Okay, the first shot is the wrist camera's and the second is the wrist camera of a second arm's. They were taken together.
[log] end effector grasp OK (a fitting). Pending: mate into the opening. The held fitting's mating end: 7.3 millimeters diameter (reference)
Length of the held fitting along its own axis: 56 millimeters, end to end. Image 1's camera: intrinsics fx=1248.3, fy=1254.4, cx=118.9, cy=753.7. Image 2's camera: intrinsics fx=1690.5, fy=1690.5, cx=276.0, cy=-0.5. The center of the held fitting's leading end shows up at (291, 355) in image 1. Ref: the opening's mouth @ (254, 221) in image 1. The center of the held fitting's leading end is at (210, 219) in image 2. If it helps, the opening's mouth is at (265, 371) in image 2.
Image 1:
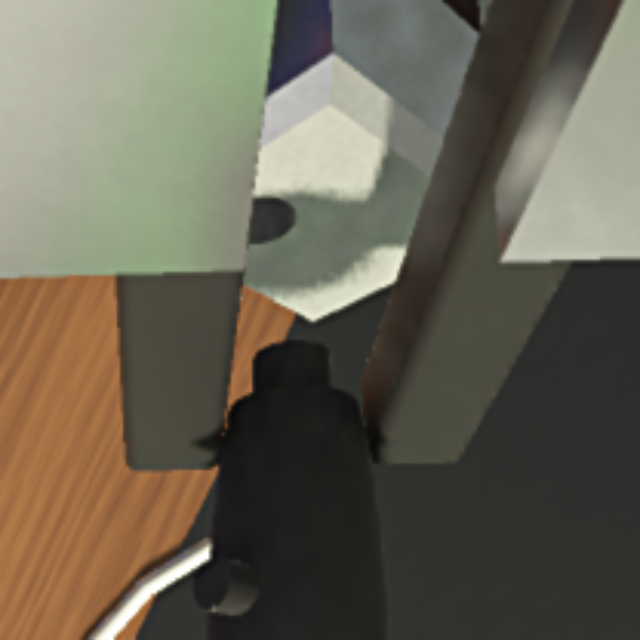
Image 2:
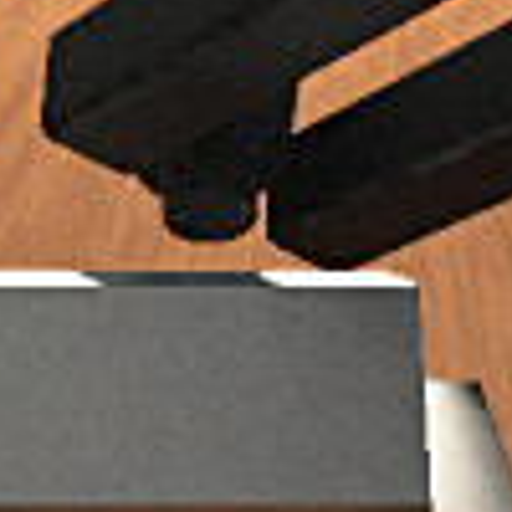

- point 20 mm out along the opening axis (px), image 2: (266, 132)
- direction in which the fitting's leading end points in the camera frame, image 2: [0.04, 0.76, -0.65]
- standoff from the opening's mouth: 12.0 mm
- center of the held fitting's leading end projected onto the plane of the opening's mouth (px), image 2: (206, 368)

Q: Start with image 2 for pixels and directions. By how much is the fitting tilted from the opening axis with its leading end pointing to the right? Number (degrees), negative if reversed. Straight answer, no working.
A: 2
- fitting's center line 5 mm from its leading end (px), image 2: (209, 164)
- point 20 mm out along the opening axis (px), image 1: (262, 426)

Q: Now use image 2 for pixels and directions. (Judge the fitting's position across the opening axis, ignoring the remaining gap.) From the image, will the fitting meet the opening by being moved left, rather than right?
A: No

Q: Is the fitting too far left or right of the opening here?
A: left
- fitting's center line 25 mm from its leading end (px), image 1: (297, 622)

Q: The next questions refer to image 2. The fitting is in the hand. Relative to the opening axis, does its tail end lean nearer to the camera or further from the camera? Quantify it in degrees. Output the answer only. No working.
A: further, 3°
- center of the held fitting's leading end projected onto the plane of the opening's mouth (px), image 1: (286, 236)
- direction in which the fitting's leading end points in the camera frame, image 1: [-0.01, -1.00, 0.09]

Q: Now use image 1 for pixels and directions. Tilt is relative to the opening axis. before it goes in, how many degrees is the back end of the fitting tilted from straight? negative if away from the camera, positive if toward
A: -4°
